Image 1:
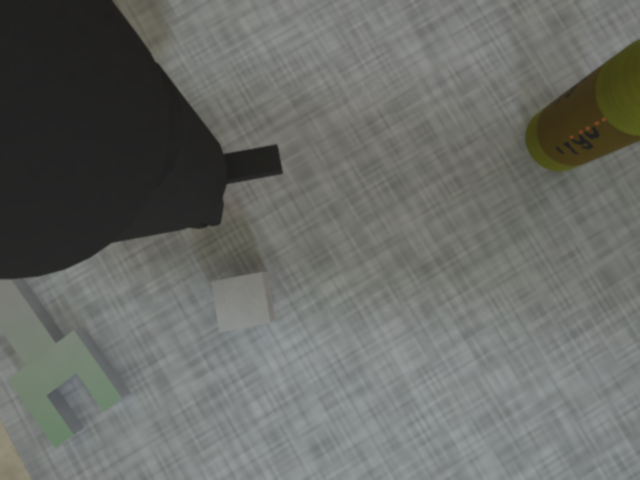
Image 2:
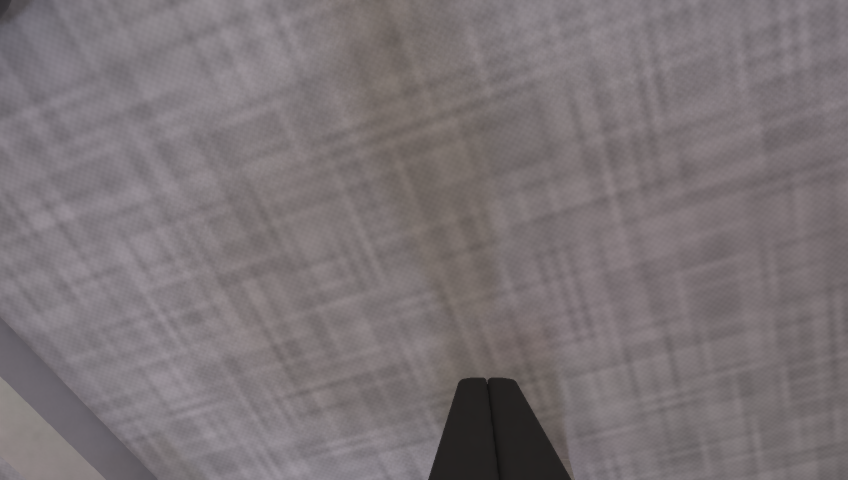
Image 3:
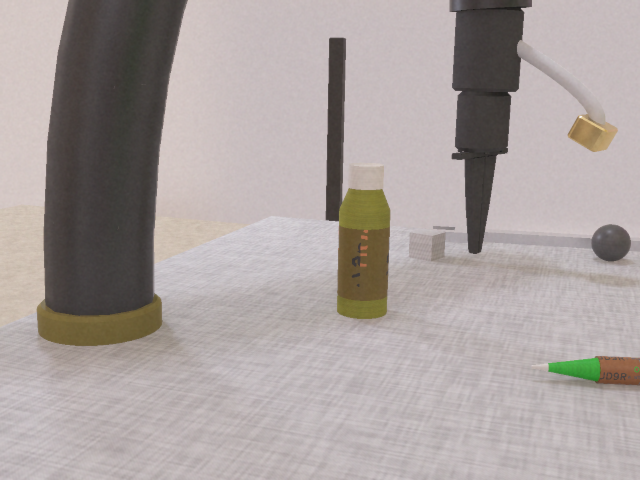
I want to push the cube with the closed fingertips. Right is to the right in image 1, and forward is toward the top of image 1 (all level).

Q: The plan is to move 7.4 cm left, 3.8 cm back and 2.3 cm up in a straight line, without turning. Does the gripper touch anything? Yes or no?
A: No
